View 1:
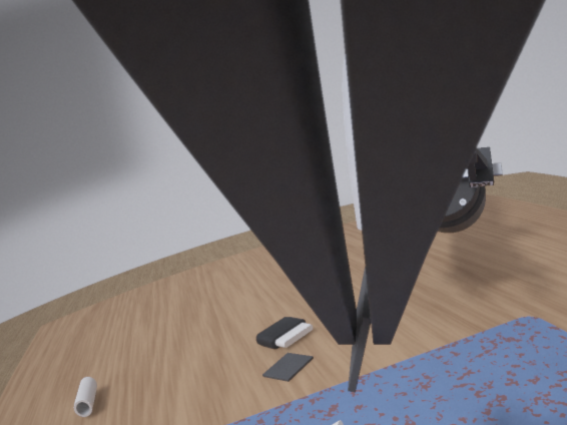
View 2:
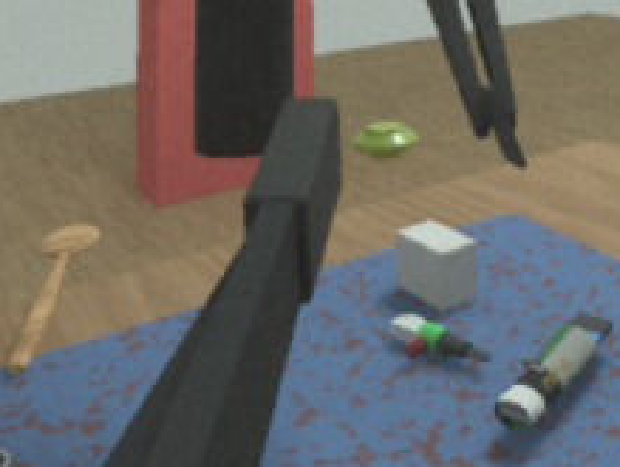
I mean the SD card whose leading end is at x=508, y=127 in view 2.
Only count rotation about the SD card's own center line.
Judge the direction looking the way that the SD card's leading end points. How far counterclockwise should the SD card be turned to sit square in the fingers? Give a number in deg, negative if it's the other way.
+11.2

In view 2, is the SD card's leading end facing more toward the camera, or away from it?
Toward

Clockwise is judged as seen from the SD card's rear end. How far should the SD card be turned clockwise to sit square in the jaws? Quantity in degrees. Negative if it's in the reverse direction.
-11.2

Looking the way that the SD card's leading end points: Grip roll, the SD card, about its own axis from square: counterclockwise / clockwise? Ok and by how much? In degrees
11.2° clockwise

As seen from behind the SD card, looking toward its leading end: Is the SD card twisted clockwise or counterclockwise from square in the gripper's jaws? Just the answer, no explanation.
Clockwise
